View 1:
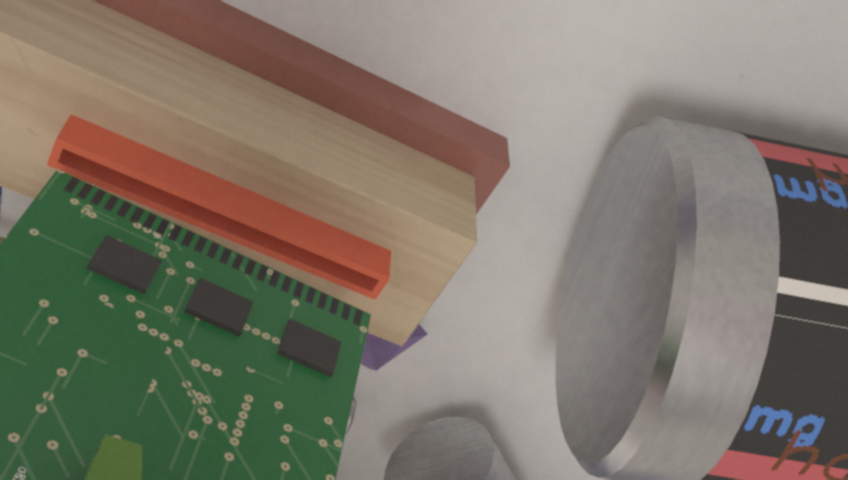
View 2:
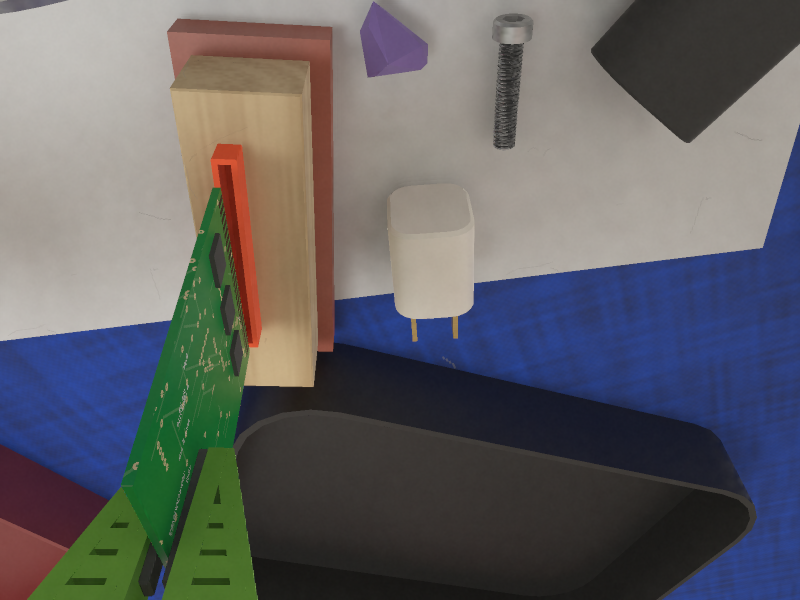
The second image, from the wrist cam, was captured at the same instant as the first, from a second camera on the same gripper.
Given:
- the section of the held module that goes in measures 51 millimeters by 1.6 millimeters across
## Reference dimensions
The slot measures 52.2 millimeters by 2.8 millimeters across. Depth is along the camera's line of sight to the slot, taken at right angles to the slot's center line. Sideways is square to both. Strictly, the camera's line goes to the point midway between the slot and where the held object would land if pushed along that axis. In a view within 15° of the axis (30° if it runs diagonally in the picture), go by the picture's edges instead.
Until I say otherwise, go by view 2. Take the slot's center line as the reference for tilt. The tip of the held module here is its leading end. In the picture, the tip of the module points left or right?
left
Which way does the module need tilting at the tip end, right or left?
Right
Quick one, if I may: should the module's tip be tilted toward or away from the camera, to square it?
Away
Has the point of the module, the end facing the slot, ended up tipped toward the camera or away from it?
Toward the camera
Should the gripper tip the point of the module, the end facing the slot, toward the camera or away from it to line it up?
Away from it
